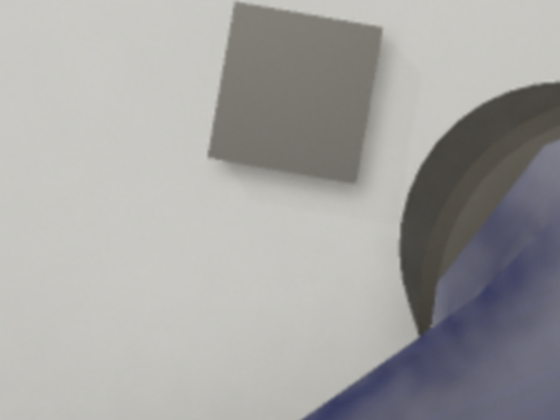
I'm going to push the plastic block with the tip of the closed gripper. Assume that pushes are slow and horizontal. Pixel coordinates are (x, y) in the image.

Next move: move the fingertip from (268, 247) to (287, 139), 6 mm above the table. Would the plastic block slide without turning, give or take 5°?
Yes.
